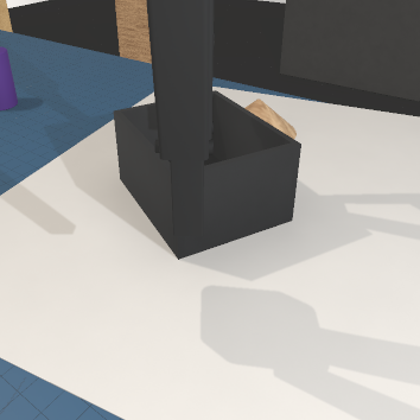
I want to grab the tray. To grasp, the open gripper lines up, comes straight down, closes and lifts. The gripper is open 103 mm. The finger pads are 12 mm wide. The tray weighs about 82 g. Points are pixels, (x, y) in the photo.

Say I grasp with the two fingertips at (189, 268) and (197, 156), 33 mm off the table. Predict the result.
It's held firmly, and lifts cleanly.
